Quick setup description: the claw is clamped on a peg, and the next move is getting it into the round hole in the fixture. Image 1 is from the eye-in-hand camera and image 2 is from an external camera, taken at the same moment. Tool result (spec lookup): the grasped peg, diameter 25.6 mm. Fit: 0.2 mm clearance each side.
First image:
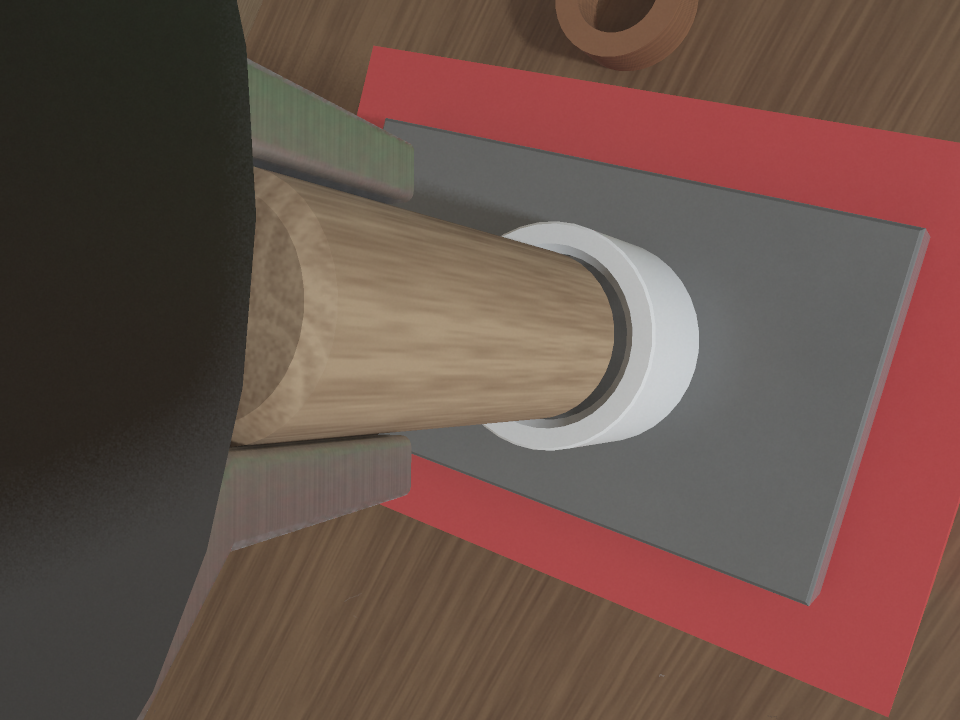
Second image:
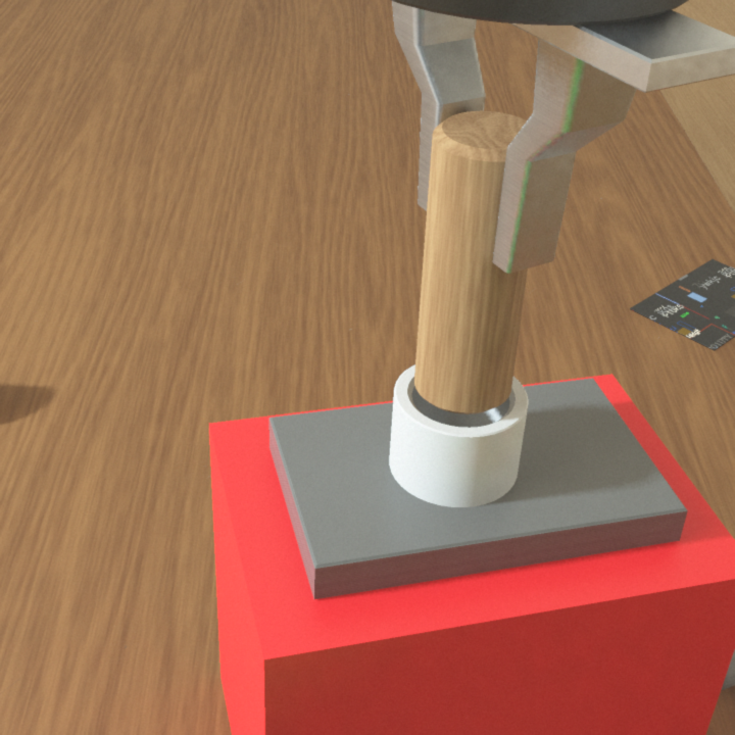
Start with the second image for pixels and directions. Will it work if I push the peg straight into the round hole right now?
Yes. It's lined up and straight, so slide it straight in.
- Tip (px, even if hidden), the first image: (539, 334)
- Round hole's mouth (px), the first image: (543, 335)
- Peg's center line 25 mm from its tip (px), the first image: (462, 327)
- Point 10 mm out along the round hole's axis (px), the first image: (516, 333)
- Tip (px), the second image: (462, 389)
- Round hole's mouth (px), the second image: (461, 393)
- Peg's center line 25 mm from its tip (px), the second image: (470, 309)
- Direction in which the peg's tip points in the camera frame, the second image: [-0.04, 0.82, 0.57]
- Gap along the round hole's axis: 2 mm
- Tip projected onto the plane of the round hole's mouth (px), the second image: (461, 394)
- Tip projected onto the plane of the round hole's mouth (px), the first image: (543, 335)

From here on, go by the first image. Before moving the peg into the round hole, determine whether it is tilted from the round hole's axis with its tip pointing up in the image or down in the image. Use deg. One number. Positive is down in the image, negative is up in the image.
0
